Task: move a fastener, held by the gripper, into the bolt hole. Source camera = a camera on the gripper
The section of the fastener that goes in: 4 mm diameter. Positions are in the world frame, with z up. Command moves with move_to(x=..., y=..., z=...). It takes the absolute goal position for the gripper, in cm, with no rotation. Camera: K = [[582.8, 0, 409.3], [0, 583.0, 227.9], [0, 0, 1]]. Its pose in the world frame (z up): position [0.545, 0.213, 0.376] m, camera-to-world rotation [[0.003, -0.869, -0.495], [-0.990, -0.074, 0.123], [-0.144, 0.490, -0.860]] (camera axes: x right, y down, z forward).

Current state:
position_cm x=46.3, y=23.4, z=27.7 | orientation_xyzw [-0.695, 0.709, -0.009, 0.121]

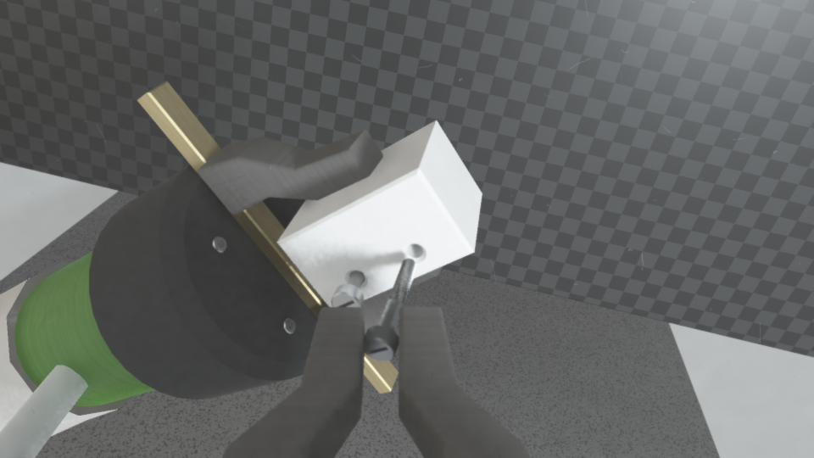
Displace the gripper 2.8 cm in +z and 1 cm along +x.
move_to(x=47.3, y=23.4, z=30.5)

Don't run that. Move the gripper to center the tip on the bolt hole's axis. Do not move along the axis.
move_to(x=46.4, y=23.3, z=27.7)
